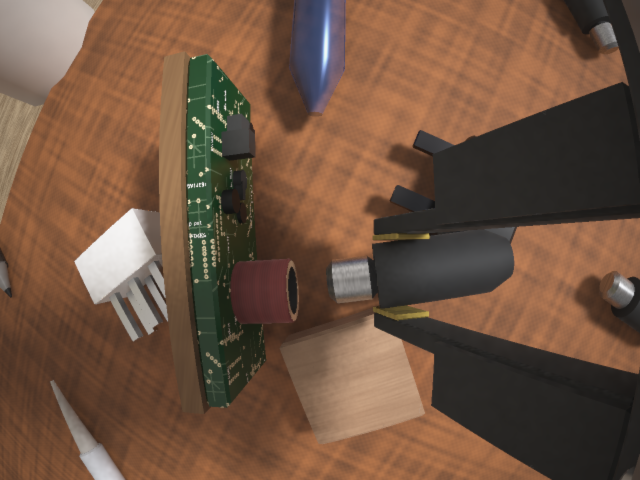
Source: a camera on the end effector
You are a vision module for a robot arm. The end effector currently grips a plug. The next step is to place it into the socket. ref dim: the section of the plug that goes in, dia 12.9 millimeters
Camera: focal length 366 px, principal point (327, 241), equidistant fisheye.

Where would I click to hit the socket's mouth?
(293, 290)

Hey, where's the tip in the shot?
(328, 282)

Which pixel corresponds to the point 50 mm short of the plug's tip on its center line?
(493, 259)

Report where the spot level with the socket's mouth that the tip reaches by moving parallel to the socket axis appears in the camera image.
(297, 284)

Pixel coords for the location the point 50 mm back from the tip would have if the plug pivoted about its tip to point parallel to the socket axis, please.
(493, 269)

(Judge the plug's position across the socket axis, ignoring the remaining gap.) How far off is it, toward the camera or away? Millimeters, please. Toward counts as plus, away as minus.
-7.7 mm

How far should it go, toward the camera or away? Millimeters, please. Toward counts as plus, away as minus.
+7.7 mm

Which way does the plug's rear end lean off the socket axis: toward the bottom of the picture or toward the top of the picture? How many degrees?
up, 3.6°

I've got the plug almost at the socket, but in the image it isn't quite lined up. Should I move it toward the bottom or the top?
bottom

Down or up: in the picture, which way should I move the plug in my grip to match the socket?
down

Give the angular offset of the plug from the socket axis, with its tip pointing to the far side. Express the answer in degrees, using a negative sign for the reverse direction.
0.6

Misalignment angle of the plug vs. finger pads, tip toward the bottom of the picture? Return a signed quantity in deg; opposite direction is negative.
6.9
